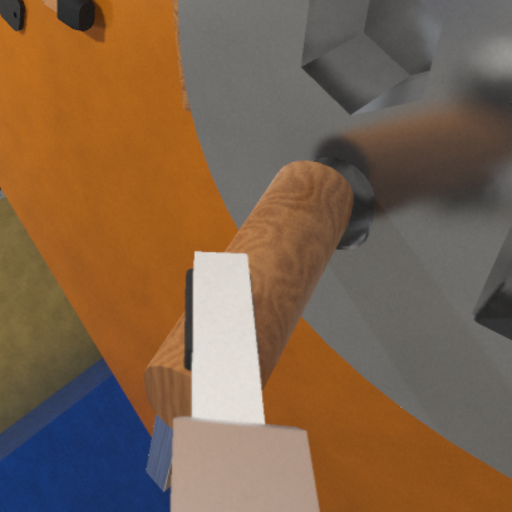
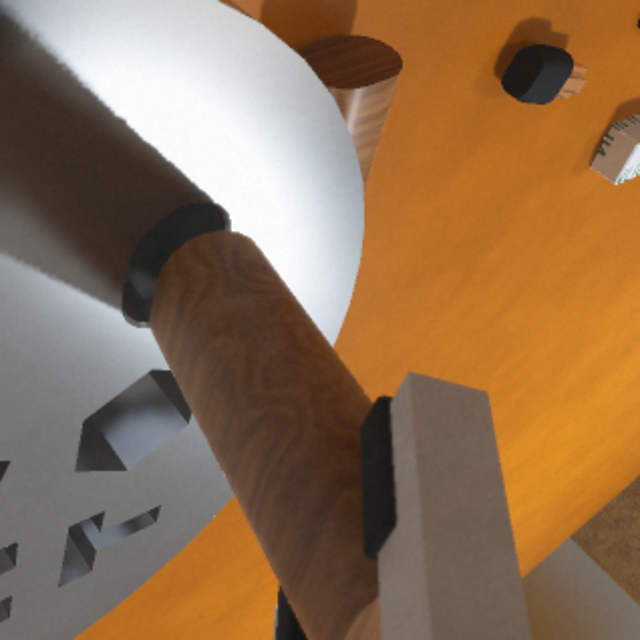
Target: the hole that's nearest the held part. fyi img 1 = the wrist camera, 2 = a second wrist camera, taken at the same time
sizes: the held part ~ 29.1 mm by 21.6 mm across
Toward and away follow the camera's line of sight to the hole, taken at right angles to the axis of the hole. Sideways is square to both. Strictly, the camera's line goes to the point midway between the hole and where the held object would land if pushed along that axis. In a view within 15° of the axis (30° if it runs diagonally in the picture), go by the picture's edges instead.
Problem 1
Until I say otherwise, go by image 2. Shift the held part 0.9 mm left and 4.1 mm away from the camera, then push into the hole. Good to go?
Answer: No. That move goes the wrong way. Swing the held part's tail end 7° right and 14° away from the camera, pivoting on its tip. Turn it 3° counterclockwise, as seen from its tail end. Shift the held part 0.9 mm left and 4.1 mm toward the camera. Then push it straight in.
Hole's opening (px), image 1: [332, 204]
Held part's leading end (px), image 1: [311, 202]
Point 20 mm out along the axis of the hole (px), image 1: [290, 236]
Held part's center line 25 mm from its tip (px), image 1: [276, 260]
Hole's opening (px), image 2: [176, 267]
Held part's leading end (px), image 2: [206, 294]
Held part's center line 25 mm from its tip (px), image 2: [260, 382]
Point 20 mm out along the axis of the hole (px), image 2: [238, 337]
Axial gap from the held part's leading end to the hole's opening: 6.4 mm
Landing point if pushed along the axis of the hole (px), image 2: [188, 273]
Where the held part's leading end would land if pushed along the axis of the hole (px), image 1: [324, 192]
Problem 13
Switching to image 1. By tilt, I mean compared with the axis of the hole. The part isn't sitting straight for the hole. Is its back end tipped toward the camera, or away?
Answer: Toward
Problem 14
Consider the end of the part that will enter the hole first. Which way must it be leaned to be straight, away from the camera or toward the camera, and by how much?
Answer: Toward the camera, 3°
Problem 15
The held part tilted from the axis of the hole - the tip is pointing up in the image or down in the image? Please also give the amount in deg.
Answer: 15° up
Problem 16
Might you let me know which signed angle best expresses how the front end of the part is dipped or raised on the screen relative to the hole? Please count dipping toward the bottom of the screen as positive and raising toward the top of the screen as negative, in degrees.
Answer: -15°
